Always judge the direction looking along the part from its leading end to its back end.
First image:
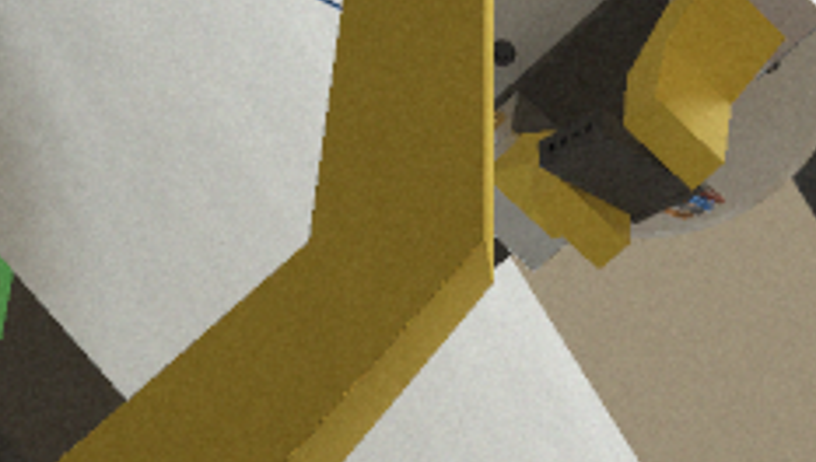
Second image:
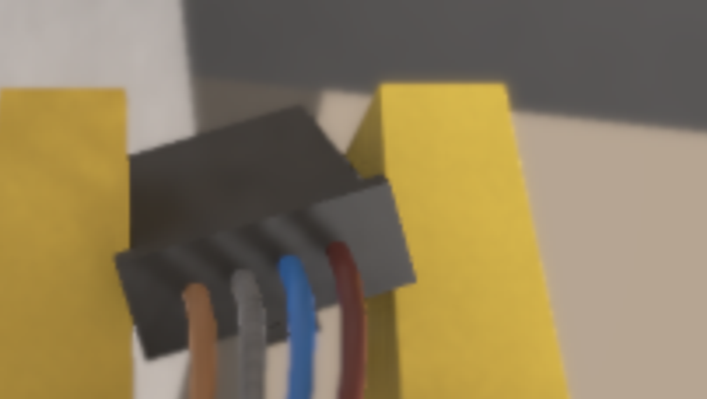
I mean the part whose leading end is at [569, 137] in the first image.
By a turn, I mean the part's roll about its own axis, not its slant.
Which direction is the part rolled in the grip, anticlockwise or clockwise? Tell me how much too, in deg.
17° clockwise

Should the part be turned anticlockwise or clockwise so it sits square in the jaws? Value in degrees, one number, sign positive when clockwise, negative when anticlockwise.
-17
